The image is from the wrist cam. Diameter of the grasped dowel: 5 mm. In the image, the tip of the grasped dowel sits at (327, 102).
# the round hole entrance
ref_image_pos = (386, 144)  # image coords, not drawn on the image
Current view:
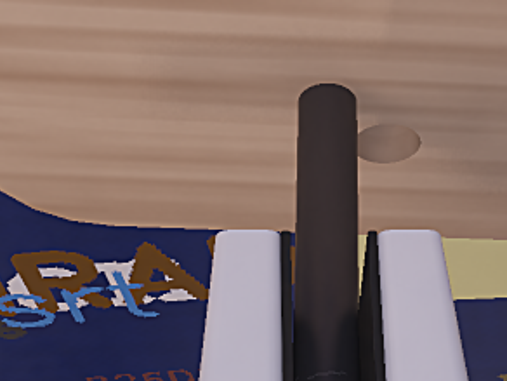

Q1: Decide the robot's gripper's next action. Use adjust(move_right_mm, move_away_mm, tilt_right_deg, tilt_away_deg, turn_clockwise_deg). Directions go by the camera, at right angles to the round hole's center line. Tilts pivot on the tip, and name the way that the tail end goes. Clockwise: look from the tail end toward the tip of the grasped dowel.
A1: adjust(4.9, 7.1, 2, 5, 0)
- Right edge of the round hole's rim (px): (420, 142)
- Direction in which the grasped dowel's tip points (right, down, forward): [0.04, -0.75, 0.66]
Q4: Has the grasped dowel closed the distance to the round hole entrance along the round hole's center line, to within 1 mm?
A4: Yes
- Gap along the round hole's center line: 0.4 mm
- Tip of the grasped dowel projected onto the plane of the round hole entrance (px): (327, 99)
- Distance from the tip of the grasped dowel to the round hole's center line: 8.6 mm
